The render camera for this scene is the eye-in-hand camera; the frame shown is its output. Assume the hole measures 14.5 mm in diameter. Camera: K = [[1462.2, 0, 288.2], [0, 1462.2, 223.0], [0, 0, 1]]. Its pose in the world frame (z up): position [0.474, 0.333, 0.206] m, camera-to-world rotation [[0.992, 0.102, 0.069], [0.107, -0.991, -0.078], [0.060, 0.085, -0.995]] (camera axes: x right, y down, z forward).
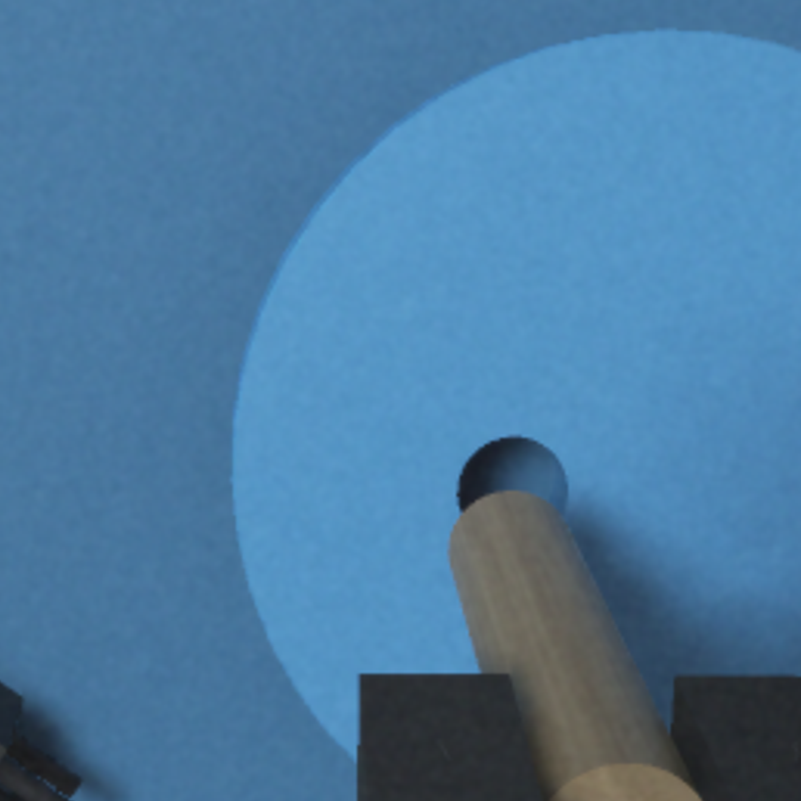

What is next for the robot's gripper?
Swing the held peg's back end 3° right and 7° up in the image, pivoting on its leading end. Shift the held peg 5.6 mm right. Then guide it straight in.
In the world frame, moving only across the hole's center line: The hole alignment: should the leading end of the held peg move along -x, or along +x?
+x
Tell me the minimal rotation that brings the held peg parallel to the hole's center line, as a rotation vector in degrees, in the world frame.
[-7, 2, 0]
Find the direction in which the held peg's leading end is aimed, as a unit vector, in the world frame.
[0.03, 0.13, -0.99]
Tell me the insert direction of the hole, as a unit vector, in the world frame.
[0.00, 0.00, -1.00]
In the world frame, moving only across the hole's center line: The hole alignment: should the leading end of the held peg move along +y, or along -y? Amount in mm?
+y, 0.4 mm
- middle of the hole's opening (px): [512, 491]
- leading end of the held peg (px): [509, 549]
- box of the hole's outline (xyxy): [457, 436, 567, 546]
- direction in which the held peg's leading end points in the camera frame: [-0.01, -0.21, 0.98]
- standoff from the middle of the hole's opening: 24.4 mm
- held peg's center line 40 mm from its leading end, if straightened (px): [608, 693]
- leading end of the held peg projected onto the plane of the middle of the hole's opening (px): [469, 490]
